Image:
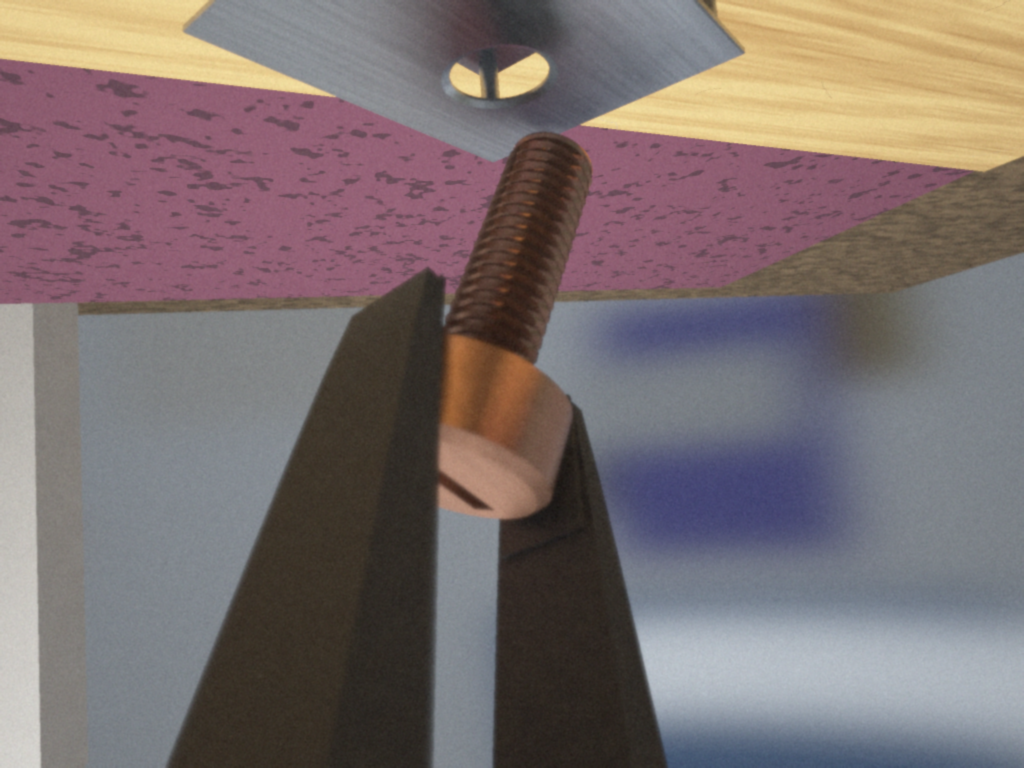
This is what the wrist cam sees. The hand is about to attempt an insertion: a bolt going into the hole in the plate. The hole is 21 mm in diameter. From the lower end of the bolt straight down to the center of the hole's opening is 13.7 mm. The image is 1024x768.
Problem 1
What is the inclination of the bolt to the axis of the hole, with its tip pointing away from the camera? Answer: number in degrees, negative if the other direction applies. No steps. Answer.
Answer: 25

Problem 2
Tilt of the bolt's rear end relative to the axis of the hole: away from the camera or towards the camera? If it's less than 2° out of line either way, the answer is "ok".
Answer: towards

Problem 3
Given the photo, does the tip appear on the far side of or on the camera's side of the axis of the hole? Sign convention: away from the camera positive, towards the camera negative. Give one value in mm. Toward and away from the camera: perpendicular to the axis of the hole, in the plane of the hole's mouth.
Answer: 14

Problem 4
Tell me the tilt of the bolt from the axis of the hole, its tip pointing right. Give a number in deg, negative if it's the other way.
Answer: 18

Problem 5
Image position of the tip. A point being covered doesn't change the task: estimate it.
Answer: [552, 164]

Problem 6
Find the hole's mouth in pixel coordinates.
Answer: [499, 79]

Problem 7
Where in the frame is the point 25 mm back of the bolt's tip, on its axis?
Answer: [523, 247]

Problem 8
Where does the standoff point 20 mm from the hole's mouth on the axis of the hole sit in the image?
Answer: [507, 171]

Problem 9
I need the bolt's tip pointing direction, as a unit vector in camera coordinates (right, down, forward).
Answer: [0.27, -0.84, 0.46]

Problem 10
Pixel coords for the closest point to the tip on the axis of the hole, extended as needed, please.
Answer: [505, 142]

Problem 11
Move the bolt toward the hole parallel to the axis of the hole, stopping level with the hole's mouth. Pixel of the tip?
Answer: [546, 107]

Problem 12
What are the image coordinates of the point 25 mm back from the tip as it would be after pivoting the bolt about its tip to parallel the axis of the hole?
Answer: [561, 272]
